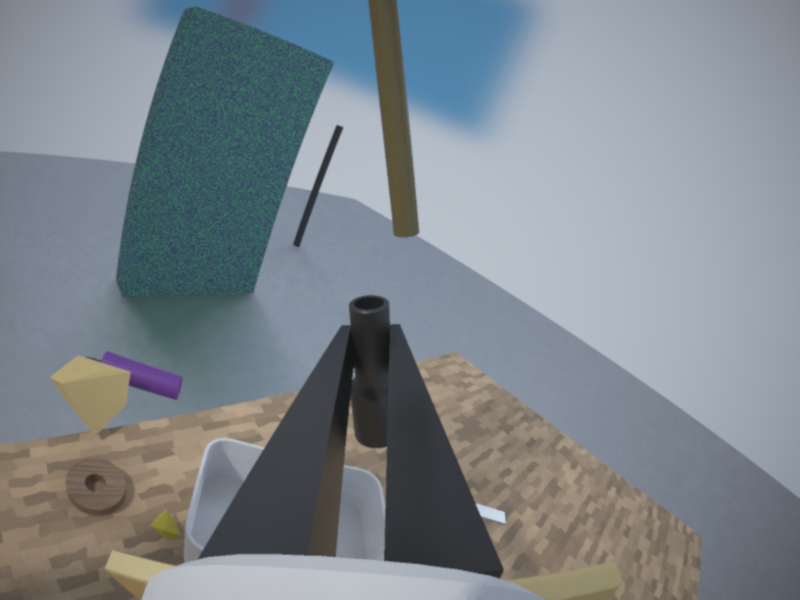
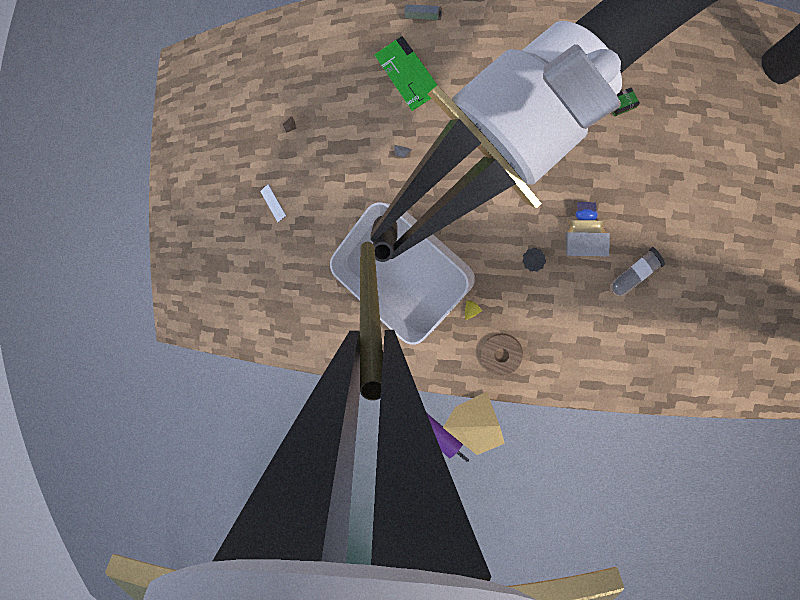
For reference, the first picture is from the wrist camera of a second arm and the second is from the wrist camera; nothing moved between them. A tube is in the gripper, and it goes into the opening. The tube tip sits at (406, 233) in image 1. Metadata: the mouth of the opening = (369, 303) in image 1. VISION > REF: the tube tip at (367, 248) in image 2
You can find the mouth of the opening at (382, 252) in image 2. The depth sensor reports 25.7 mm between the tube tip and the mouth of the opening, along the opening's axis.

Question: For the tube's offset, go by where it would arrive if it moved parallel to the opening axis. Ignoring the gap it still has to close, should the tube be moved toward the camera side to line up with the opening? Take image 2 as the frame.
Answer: No
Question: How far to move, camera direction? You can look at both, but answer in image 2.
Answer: 9.8 mm away from the camera.
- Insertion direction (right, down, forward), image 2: [0.00, -0.43, 0.90]
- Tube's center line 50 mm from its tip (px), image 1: (390, 76)
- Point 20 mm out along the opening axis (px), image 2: (381, 262)
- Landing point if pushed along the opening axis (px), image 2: (370, 235)
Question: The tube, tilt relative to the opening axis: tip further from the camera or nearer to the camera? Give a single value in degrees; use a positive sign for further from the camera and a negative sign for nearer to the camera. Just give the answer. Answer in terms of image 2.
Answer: -1
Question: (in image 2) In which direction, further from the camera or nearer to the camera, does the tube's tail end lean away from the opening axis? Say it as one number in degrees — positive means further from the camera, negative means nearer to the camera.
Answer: 1
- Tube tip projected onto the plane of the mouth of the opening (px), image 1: (407, 304)
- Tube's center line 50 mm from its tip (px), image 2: (368, 283)
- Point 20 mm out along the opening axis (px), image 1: (366, 249)
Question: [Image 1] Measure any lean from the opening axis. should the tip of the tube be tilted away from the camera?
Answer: no
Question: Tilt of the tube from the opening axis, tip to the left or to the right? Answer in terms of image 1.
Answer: Right
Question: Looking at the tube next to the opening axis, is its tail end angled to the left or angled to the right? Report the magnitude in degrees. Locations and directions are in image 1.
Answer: Left, 4°
